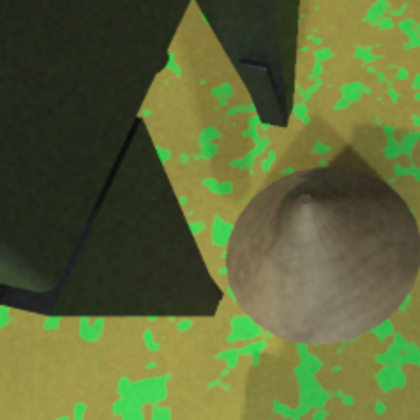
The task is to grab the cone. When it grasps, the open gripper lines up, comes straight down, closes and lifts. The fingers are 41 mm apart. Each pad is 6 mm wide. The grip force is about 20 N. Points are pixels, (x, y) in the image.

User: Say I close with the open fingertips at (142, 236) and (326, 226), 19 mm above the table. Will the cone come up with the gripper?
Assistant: No
